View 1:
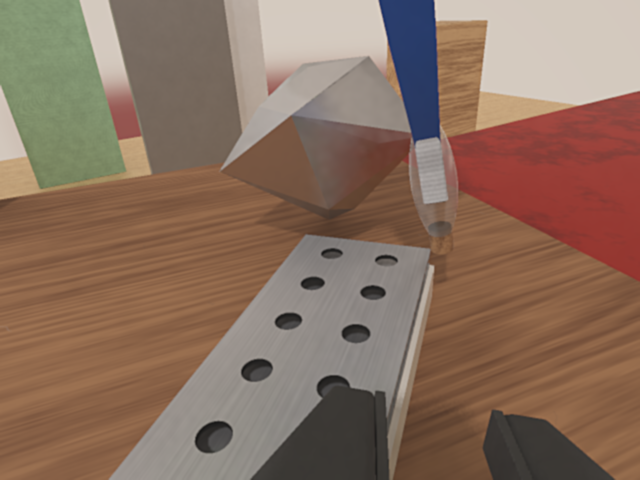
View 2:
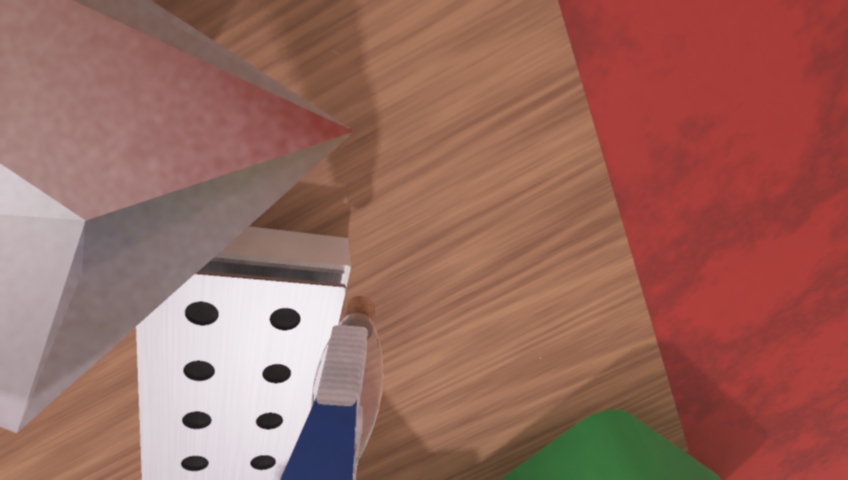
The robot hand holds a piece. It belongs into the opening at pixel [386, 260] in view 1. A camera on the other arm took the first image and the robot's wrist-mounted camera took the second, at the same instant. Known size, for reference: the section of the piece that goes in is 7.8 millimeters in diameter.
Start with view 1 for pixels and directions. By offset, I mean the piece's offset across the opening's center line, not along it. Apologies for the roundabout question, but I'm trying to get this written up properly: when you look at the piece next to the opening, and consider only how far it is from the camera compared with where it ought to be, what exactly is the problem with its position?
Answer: It's too far from the camera

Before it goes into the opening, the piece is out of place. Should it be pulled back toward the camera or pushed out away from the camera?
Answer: Pulled back

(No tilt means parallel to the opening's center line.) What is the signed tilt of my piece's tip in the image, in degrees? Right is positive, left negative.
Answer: 11°

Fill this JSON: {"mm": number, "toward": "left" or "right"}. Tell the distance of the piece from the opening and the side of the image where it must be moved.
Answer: {"mm": 19, "toward": "left"}

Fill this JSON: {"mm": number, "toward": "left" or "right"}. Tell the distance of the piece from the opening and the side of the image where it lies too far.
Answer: {"mm": 19, "toward": "right"}
